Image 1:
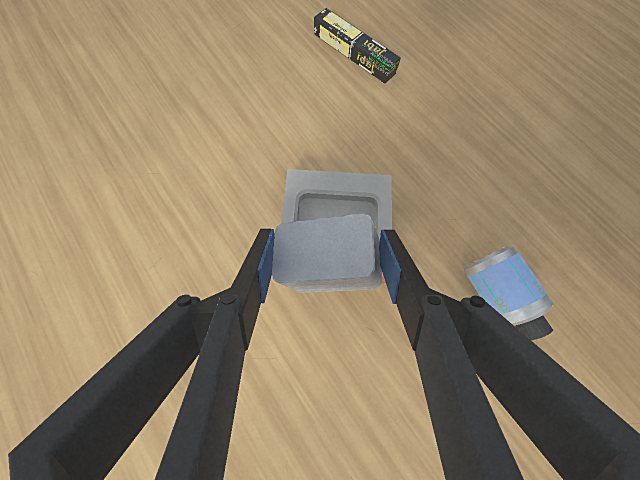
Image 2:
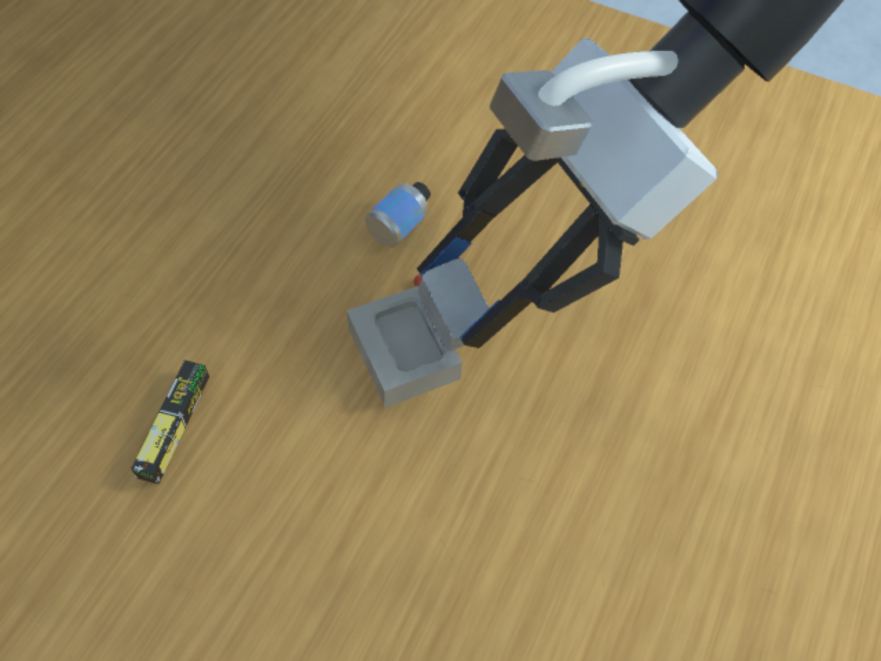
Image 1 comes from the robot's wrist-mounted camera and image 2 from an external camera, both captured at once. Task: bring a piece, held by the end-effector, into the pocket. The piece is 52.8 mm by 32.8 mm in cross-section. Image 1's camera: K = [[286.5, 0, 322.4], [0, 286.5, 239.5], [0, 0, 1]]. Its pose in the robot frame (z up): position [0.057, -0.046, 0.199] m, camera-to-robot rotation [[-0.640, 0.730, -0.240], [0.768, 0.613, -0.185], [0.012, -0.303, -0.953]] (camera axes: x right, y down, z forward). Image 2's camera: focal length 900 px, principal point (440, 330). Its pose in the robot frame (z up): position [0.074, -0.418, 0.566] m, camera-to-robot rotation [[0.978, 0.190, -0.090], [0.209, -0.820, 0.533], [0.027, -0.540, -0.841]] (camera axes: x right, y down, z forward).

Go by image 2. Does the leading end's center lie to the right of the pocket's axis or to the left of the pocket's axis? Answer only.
right
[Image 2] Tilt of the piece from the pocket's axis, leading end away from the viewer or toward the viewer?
away
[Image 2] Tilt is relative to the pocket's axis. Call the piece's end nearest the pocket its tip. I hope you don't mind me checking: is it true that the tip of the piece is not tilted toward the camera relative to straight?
Yes
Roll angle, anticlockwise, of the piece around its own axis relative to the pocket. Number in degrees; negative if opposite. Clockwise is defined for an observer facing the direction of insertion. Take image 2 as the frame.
3
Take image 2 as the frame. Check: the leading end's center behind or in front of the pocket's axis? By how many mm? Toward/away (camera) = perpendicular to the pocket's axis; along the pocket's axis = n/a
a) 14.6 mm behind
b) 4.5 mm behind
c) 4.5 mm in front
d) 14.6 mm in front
a
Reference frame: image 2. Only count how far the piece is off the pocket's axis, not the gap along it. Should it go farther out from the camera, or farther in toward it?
Farther in toward the camera, 14.6 mm.
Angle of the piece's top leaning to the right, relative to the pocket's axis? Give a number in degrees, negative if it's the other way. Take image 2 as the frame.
7
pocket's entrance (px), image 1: (337, 216)
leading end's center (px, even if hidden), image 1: (336, 263)
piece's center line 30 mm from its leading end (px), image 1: (321, 248)
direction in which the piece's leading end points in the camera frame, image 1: [0.30, 0.32, 0.90]
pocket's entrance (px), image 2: (408, 333)
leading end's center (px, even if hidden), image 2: (451, 311)
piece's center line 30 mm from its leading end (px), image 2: (458, 298)
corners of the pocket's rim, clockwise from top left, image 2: (372, 312), (415, 297), (445, 355), (401, 371)
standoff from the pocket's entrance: 8.4 mm
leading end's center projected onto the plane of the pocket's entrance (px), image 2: (451, 317)
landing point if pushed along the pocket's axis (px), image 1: (335, 266)
